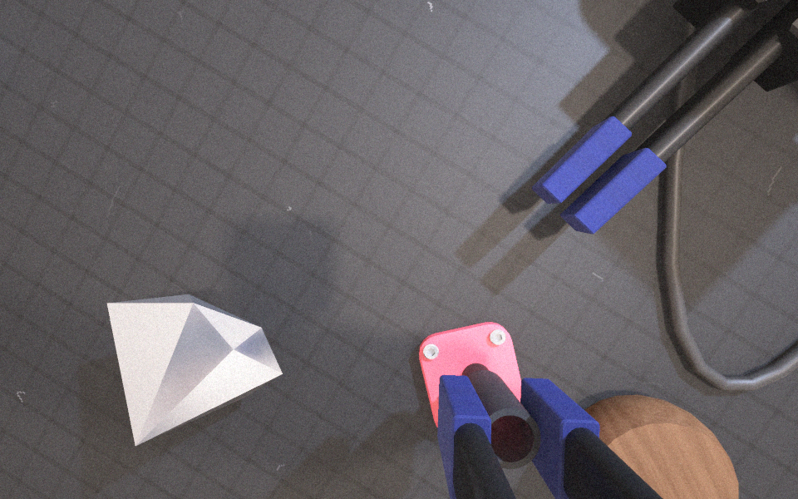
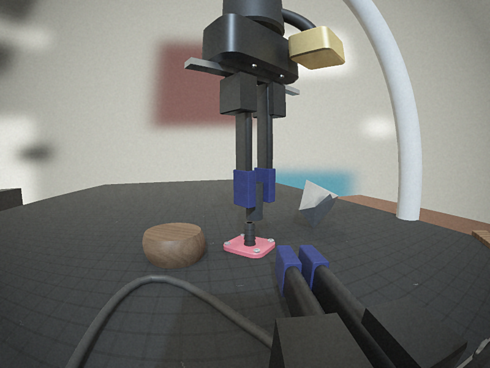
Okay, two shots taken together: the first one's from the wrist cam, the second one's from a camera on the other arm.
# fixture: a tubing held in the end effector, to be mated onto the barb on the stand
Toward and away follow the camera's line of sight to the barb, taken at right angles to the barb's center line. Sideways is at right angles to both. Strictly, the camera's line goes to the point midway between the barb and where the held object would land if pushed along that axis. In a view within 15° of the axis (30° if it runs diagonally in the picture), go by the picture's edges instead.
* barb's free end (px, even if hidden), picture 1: [485, 400]
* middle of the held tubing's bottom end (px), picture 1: [483, 392]
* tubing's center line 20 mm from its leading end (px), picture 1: [497, 417]
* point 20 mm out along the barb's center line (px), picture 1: [496, 429]
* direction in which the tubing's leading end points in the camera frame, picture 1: [0.02, -0.01, 1.00]
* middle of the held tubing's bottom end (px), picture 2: [254, 218]
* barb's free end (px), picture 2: [249, 222]
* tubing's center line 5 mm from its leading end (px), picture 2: [254, 213]
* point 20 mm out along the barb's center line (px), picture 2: [249, 201]
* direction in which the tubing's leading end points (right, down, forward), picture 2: [0.01, 0.98, 0.18]
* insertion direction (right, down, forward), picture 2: [0.02, 0.99, 0.10]
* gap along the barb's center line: 4.9 mm
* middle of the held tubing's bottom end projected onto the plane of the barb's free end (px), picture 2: [254, 223]
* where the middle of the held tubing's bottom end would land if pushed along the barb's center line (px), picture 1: [481, 386]
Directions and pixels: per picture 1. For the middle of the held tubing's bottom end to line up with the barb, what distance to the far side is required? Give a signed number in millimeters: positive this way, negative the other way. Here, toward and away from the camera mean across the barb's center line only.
5.3
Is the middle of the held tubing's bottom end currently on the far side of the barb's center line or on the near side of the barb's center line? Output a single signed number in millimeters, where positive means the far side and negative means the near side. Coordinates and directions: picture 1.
-5.3
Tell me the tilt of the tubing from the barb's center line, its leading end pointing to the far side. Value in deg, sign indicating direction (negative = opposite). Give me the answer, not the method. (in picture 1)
2
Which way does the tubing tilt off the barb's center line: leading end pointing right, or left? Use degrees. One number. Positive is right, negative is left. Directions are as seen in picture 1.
-4
